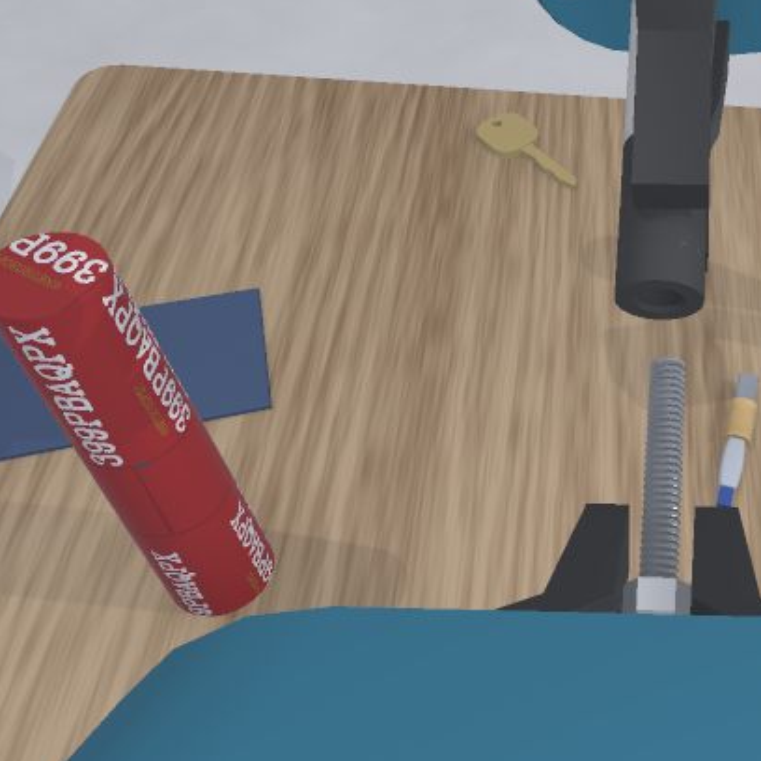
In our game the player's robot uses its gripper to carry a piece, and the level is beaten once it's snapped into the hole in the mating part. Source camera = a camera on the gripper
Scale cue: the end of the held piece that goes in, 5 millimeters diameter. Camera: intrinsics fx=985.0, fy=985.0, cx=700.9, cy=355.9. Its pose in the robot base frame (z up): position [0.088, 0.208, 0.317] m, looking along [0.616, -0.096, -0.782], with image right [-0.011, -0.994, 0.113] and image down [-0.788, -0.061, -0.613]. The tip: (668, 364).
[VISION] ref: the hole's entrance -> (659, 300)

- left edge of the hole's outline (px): (636, 299)
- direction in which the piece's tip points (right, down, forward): [0.02, -0.88, 0.47]
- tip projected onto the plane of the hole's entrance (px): (668, 341)

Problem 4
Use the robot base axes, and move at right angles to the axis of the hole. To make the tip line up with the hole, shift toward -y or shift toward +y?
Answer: +y

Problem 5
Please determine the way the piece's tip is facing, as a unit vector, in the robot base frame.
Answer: [0.98, -0.01, 0.17]

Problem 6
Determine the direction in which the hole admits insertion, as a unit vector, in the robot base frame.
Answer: [0.96, 0.00, 0.26]

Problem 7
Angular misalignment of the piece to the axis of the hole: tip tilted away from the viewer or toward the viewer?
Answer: away

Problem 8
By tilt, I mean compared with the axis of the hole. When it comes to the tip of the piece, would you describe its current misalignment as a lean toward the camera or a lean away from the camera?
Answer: Away

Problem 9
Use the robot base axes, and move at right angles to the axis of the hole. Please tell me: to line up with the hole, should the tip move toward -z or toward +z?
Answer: +z

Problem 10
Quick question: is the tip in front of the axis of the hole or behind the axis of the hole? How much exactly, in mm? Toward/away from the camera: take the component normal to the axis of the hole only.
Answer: behind, 13 mm

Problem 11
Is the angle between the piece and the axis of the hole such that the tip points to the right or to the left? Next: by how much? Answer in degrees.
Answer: right, 1°
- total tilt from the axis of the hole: 5°
